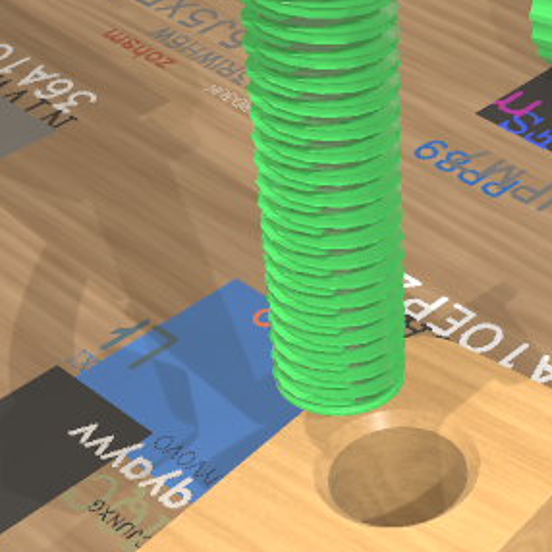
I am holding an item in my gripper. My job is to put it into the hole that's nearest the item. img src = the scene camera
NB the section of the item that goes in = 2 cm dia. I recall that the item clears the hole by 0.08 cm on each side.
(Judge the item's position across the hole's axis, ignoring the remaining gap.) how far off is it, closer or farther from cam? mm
farther, 9 mm
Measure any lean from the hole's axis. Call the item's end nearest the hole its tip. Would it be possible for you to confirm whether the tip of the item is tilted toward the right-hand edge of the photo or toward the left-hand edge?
It is tilted toward the left-hand edge.
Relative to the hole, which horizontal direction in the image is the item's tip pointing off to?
Left
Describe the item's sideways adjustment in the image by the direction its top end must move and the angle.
Left, 5°
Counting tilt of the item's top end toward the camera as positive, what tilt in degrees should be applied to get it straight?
4°
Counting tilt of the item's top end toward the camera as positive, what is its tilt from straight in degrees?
-4°
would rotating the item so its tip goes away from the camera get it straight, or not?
yes
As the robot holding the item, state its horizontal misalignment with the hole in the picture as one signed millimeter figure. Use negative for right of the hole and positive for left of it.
+6 mm
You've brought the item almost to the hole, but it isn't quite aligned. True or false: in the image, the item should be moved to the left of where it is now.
False
